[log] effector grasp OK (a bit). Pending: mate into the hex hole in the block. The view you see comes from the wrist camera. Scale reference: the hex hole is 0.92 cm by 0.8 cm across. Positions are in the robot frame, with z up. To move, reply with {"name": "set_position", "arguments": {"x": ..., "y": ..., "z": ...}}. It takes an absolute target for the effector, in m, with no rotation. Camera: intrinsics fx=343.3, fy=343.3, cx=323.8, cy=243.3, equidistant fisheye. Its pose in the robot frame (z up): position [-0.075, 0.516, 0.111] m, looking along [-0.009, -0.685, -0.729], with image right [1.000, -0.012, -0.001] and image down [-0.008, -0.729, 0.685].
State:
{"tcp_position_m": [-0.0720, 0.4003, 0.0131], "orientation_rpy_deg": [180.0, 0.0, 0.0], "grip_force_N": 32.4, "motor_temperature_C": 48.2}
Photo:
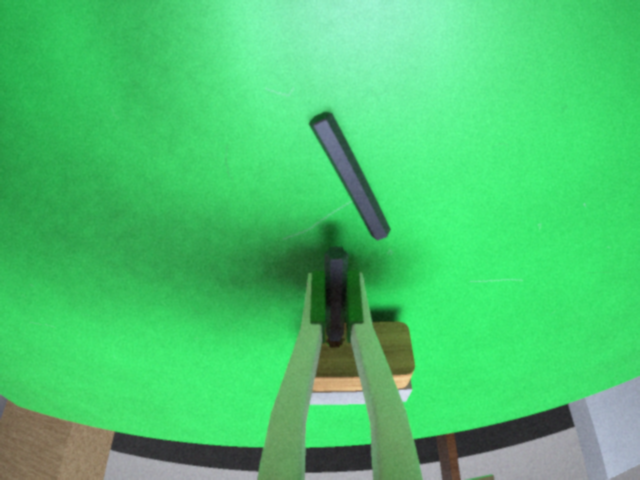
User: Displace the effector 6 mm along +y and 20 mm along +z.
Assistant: {"name": "set_position", "arguments": {"x": -0.0720, "y": 0.4063, "z": 0.0331}}
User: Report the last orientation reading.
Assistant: [180.0, 0.0, 0.0]
